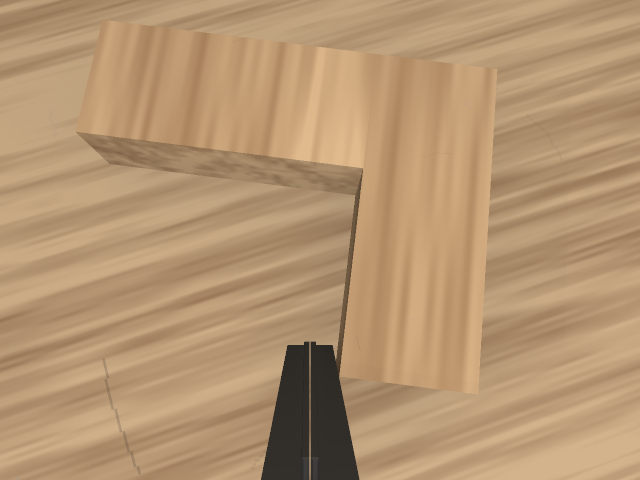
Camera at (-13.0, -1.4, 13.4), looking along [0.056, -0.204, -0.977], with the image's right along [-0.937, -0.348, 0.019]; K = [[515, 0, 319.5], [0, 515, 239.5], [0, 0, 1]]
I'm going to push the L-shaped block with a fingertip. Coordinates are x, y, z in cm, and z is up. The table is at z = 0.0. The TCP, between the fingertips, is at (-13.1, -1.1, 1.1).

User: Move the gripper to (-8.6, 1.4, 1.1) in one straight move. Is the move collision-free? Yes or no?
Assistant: Yes
